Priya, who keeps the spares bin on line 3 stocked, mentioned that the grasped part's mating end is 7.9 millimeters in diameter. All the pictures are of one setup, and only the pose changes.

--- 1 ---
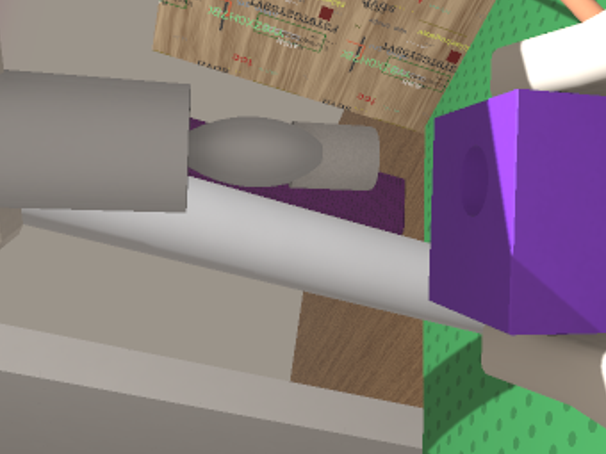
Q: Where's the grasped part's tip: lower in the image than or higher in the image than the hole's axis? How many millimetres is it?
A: higher, 2.1 mm

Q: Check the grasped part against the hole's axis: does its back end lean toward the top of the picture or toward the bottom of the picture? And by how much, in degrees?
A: 0°

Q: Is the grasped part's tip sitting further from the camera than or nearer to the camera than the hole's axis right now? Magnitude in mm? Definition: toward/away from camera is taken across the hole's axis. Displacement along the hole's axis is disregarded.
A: further, 3.5 mm

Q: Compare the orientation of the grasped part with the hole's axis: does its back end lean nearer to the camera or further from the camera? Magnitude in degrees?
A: 0°
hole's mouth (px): (473, 181)
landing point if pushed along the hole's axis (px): (463, 163)

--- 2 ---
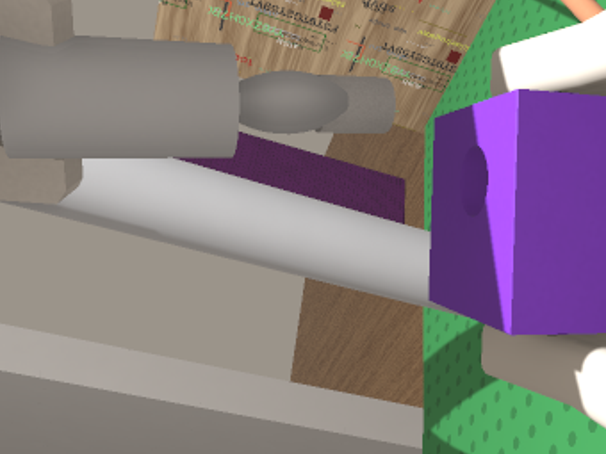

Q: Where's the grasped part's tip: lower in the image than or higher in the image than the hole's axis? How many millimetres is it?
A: higher, 9.2 mm

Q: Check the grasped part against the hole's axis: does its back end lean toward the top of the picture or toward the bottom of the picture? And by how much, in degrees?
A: down, 3°

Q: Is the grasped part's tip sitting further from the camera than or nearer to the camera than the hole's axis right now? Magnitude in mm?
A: further, 16.4 mm

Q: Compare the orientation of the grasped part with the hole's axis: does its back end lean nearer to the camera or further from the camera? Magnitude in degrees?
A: nearer, 6°
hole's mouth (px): (473, 181)
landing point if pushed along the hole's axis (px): (434, 109)

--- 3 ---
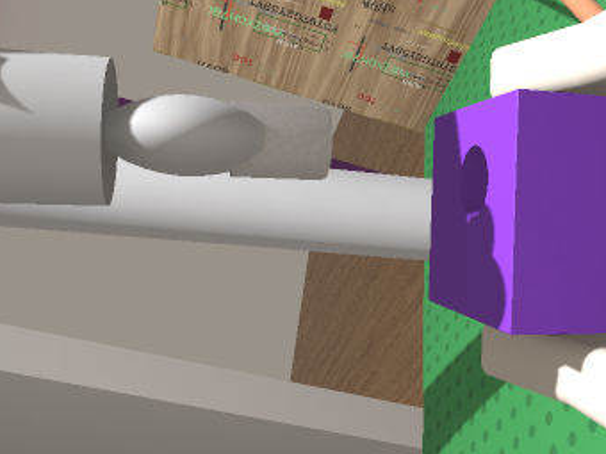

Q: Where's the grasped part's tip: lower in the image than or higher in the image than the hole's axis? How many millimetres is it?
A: higher, 3.4 mm

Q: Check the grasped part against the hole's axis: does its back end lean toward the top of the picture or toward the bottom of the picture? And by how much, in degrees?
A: 0°

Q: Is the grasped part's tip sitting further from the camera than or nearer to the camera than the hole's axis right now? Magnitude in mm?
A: nearer, 5.0 mm

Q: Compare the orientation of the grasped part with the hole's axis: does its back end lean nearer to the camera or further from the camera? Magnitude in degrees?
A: 0°
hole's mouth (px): (473, 181)
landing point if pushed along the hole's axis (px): (491, 153)

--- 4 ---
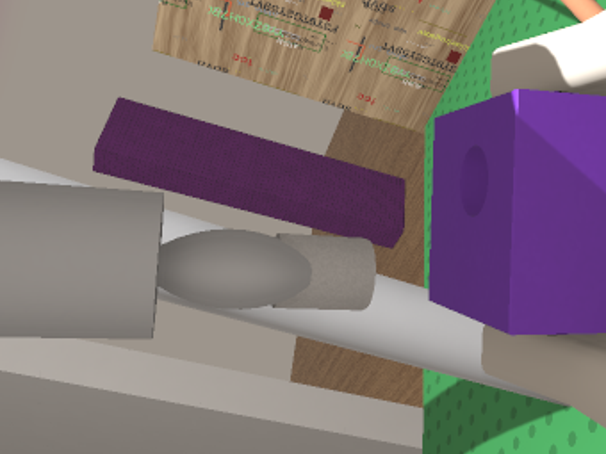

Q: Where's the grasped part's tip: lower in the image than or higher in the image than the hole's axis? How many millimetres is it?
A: lower, 11.2 mm

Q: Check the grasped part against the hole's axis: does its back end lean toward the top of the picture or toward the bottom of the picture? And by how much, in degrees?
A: up, 2°

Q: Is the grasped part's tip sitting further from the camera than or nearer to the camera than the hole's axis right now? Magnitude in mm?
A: nearer, 5.0 mm

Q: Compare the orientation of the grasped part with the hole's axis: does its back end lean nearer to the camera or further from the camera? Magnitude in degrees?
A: nearer, 1°
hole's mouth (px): (473, 181)
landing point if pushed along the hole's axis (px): (488, 274)

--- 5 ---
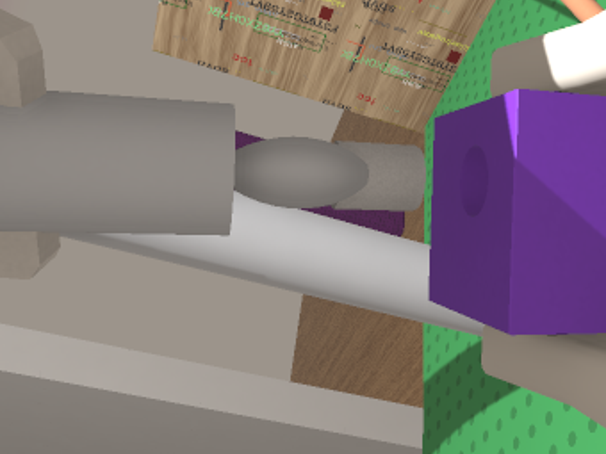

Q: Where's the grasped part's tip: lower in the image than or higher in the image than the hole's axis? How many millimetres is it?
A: 0.0 mm

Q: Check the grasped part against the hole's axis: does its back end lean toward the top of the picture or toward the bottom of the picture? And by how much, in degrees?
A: 0°

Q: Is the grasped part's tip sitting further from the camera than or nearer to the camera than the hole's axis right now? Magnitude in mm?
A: 0.0 mm

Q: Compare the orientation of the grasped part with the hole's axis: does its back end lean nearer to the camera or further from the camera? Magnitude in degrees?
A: 0°
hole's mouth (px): (473, 181)
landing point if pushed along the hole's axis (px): (473, 181)

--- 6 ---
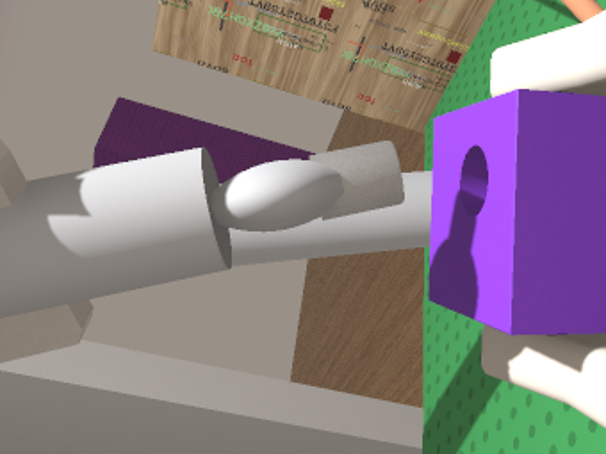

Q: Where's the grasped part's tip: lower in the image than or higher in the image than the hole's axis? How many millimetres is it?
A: higher, 0.7 mm

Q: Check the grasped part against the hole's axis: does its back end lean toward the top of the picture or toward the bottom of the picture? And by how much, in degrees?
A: down, 14°

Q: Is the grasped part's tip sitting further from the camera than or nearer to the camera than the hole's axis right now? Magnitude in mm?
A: further, 1.2 mm

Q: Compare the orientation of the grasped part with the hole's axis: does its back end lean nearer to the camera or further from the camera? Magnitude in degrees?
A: further, 9°
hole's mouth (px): (473, 181)
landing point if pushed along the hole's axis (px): (470, 175)

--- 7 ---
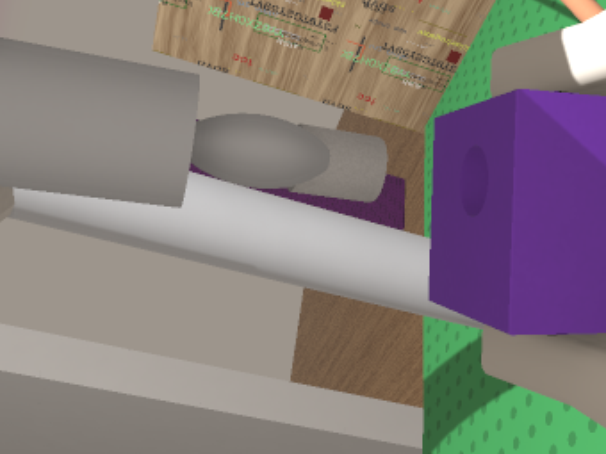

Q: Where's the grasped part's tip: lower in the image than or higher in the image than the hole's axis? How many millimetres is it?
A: higher, 0.8 mm

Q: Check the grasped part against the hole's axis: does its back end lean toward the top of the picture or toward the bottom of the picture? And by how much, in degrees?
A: up, 6°

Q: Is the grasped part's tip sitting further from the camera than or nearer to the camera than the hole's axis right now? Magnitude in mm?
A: further, 1.1 mm

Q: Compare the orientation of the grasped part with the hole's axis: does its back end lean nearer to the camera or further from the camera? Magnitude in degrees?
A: nearer, 4°
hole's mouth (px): (473, 181)
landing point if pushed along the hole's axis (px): (470, 174)

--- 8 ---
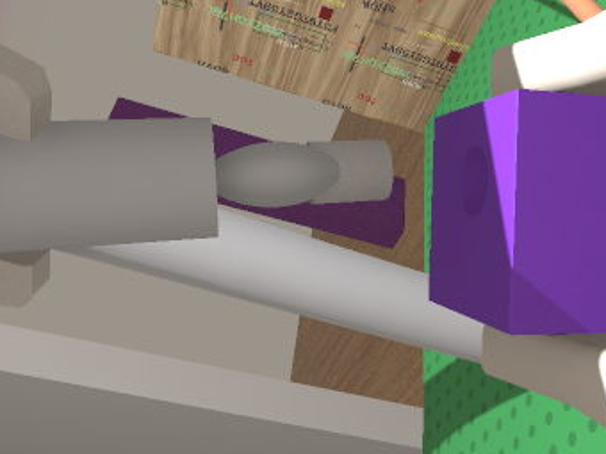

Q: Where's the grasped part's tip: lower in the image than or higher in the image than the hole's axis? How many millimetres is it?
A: higher, 0.9 mm

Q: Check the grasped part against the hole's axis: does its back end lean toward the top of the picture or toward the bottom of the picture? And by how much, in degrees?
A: down, 5°

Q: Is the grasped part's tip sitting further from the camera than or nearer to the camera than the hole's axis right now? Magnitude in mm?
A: further, 8.1 mm
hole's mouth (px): (473, 181)
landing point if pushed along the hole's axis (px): (450, 172)
